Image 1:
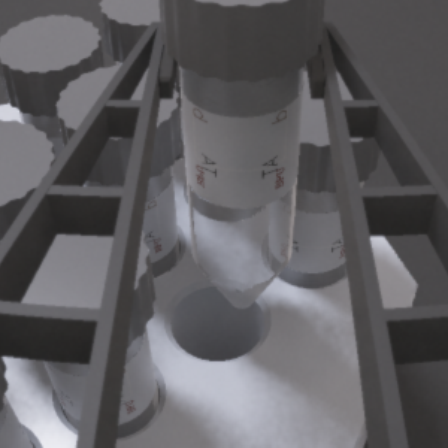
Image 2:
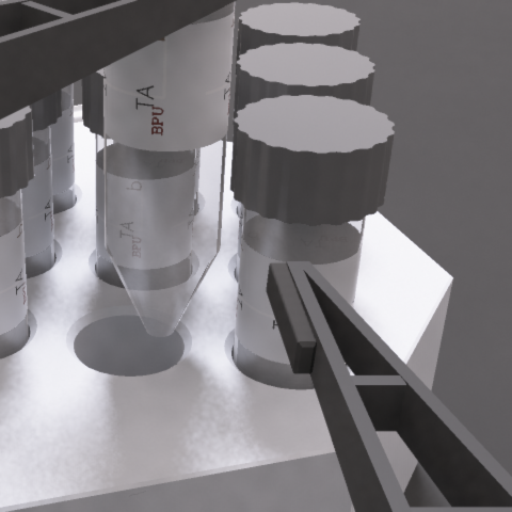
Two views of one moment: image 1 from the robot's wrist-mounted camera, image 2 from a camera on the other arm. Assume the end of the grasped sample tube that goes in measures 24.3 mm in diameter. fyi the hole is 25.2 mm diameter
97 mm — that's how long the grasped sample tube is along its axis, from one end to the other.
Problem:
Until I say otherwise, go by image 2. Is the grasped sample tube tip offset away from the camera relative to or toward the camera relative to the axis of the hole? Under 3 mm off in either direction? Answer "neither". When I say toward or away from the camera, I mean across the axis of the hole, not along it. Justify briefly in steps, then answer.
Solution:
Image 2: tip at [159, 329], hole at [128, 339]
Image 1: tip at [241, 299], hole at [217, 319]
Let g be the gap along the axis, d the offset away from image 2's camera, and s the offset to the right in image 2
s ≈ 6.9 mm
In image 2 it looks 2.2 mm out along the axis: 0.83 g + 0.56 d - 0.01 s = 2.2
In image 1 it looks 6.6 mm across the axis (right is positive): -0.69 d + 0.72 s = 6.6
Solving: g = 4.3 mm, d = -2.4 mm
Answer: neither

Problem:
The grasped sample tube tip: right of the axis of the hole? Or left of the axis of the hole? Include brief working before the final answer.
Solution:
Tip at [159, 329], hole at [128, 339]
Gap along the axis ≈ 4.3 mm
Pushed straight in, it lands at [159, 345]
Its miss has a component of 30.7 px right
Scale that way ≈ 4.47 px/mm
Offset = 30.7 / 4.47 = 6.9 mm
Answer: right

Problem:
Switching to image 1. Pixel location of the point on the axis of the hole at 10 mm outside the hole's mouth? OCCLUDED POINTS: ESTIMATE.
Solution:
[216, 297]

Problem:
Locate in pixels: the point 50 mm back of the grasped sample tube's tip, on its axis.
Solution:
[241, 161]

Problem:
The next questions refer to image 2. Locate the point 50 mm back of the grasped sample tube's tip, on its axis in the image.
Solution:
[165, 117]

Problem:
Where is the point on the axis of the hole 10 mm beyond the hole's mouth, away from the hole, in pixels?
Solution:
[129, 301]

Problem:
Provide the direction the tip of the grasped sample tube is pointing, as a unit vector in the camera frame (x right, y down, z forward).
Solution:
[0.03, 0.87, 0.49]

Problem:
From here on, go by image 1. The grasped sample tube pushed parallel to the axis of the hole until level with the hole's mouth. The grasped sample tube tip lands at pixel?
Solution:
[241, 309]
